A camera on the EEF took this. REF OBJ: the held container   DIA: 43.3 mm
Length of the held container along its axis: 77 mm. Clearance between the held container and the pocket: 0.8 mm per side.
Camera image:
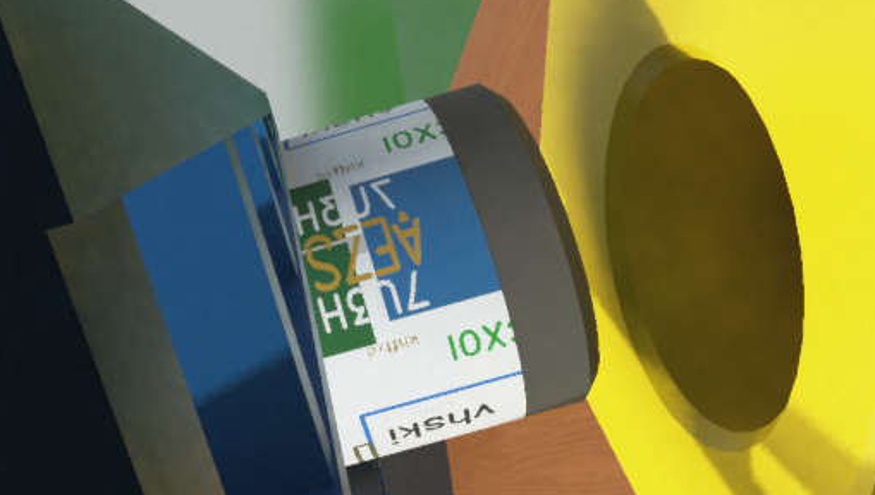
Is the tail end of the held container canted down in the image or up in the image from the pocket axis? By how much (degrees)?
down, 12°
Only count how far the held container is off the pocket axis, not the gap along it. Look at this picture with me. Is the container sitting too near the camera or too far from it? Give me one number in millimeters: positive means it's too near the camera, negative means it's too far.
-9.1 mm
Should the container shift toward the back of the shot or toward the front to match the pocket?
Toward the front
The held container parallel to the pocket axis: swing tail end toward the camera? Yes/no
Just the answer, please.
yes
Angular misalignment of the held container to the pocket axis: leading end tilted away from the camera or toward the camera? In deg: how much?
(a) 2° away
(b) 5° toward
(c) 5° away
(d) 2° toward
b
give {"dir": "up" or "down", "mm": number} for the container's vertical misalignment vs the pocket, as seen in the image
{"dir": "up", "mm": 2.4}
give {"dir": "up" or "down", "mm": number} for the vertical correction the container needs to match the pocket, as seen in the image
{"dir": "down", "mm": 2.4}
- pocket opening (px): (681, 242)
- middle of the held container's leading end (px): (536, 234)
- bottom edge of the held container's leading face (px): (584, 379)
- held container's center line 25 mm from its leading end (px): (356, 285)
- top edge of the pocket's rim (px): (656, 64)
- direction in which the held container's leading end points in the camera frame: [0.96, -0.28, -0.06]
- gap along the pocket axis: 14.9 mm
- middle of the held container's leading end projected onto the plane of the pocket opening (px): (648, 225)
